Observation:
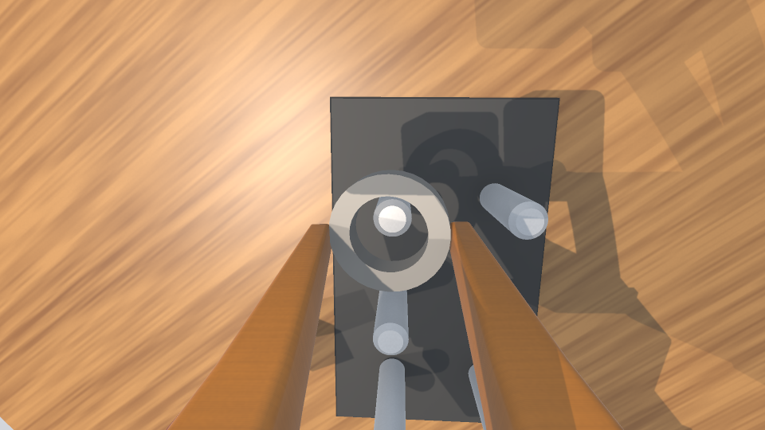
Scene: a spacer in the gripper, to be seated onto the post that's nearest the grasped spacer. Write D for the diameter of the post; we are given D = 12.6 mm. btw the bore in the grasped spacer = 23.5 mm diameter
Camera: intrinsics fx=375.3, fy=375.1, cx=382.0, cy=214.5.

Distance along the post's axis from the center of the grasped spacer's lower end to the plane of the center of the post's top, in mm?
Can't tell exactly from nearly end-on: probably 0 to 5 mm. A side view would settle it.
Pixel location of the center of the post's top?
(392, 219)
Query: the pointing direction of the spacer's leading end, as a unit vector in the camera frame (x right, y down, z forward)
[0.14, -0.25, 0.96]
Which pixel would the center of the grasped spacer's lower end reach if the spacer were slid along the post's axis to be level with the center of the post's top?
(392, 225)
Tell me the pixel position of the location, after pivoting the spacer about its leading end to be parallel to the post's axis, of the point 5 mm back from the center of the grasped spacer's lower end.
(391, 230)
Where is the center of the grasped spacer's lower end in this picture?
(392, 226)
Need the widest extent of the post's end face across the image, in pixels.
27 px
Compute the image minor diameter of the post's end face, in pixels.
27 px
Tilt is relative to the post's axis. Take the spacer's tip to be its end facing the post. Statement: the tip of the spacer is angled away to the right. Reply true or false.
true
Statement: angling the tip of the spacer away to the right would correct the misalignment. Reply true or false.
false
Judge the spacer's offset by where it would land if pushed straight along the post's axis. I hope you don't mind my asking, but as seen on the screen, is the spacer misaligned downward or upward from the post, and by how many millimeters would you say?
Downward, 2 mm
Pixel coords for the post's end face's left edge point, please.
(378, 219)
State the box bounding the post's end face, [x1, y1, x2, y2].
[378, 205, 406, 232]
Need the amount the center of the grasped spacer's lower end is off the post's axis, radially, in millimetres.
2 mm
